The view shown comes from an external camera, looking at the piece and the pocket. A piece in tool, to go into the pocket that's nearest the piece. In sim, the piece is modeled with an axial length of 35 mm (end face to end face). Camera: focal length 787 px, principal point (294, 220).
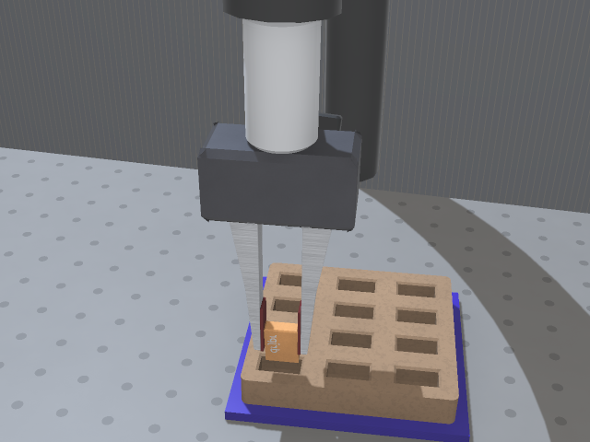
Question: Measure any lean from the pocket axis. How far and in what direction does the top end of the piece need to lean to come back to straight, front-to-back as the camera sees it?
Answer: 10° away from the camera

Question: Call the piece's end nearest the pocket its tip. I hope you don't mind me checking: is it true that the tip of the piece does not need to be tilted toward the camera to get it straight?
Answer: No

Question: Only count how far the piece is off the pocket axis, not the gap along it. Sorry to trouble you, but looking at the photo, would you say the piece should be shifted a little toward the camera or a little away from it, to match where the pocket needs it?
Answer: away

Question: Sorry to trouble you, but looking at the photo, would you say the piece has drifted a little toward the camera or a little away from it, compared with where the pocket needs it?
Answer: toward

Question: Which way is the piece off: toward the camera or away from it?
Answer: Toward the camera, 7.8 mm.

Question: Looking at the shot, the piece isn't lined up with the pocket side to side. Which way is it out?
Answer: Right

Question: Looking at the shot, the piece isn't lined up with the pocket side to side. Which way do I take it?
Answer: Left

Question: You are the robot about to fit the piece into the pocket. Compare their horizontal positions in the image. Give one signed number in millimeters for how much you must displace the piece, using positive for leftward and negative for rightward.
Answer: +1.9 mm
